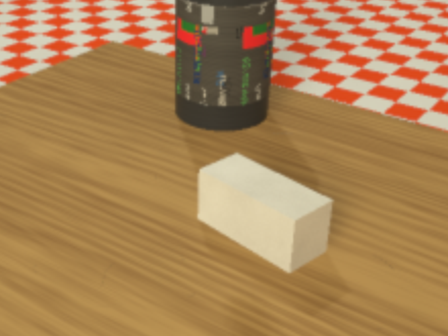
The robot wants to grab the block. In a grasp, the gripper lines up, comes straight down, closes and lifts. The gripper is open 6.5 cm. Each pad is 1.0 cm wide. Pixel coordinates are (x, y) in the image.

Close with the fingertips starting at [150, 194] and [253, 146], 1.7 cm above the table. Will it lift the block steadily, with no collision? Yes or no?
No
